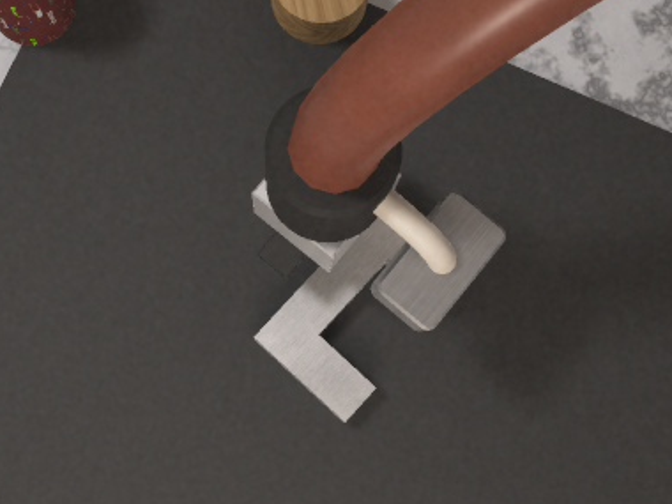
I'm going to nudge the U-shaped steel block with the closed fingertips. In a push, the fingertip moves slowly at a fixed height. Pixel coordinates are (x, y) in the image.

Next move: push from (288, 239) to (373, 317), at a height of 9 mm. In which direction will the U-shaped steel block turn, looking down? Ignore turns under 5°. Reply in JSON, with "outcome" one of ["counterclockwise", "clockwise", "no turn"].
{"outcome": "no turn"}
